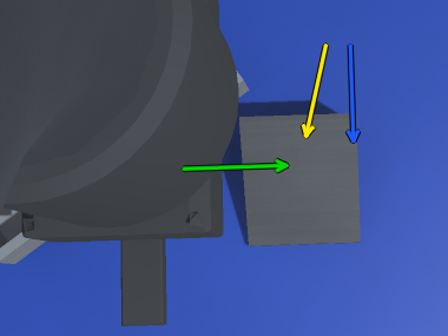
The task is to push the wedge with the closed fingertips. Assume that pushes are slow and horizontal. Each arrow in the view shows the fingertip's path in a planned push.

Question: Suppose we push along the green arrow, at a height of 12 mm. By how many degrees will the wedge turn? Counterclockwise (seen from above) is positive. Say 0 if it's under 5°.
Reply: 0
